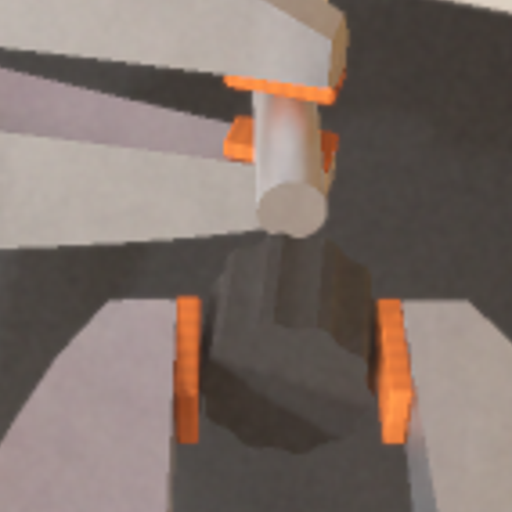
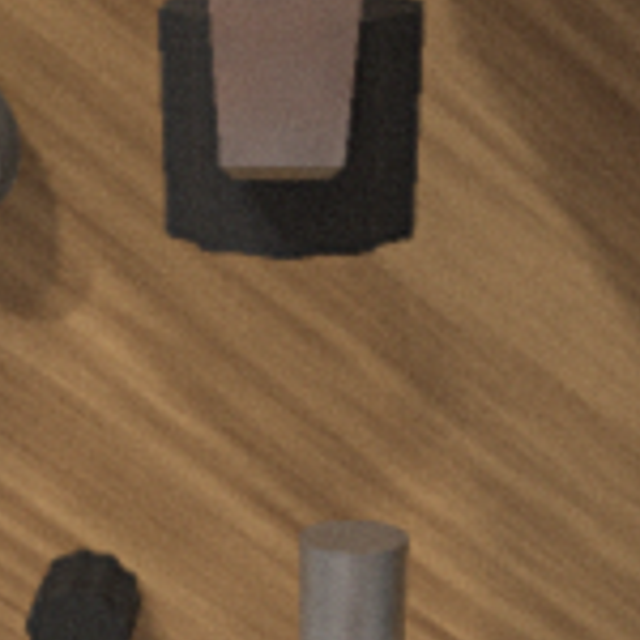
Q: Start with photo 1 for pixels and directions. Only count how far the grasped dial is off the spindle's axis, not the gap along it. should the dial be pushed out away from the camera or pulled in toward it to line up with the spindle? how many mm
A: pushed out away from the camera, 5.2 mm
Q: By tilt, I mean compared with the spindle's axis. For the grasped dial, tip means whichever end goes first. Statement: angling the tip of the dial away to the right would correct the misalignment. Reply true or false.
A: false
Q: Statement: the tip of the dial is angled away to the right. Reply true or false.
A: true
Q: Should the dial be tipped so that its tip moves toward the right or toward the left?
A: Its tip should move toward the left.
